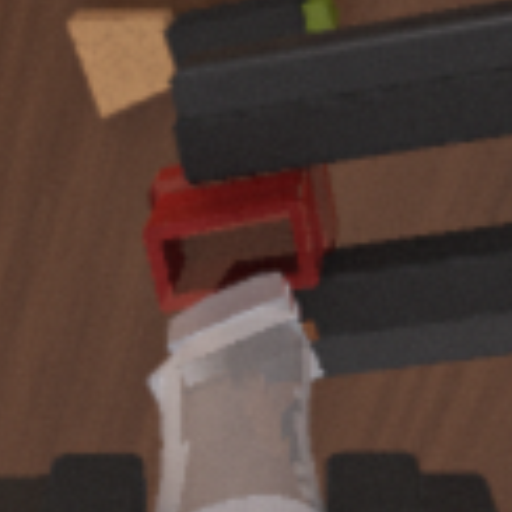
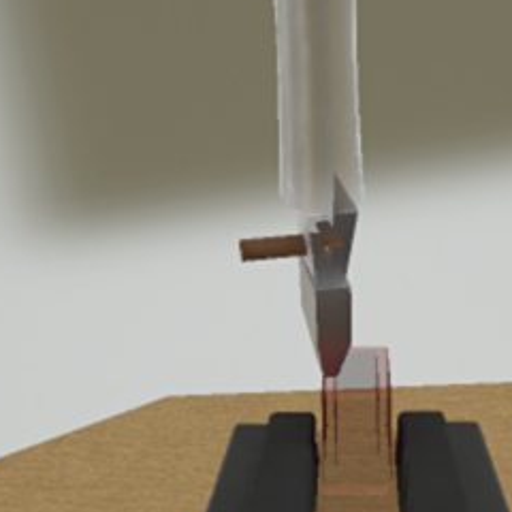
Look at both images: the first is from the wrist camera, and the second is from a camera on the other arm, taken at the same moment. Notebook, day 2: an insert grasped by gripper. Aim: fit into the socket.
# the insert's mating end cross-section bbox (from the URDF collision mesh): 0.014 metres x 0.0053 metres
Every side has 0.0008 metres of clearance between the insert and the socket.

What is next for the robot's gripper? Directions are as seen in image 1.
Swing the insert's tail end 5° left and 2° away from the camera, pivoting on its tip. Turn it 12° clockwise, as seen from its tail end. Shift the insert 1.8 mm left and 4.2 mm towards the camera. Then push it straight in.
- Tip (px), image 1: (235, 295)
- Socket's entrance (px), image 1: (230, 257)
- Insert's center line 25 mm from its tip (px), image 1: (235, 366)
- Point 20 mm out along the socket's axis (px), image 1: (213, 311)
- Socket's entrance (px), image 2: (356, 370)
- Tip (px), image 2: (327, 367)
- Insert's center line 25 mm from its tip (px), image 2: (322, 216)
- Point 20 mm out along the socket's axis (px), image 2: (355, 248)
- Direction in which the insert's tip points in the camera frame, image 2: [0.01, 0.83, 0.56]
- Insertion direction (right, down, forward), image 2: [0.00, 0.88, 0.48]
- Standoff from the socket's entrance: 0.4 mm
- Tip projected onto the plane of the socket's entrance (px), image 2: (327, 370)
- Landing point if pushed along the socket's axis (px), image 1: (235, 294)

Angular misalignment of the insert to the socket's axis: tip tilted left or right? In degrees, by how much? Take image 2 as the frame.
0°
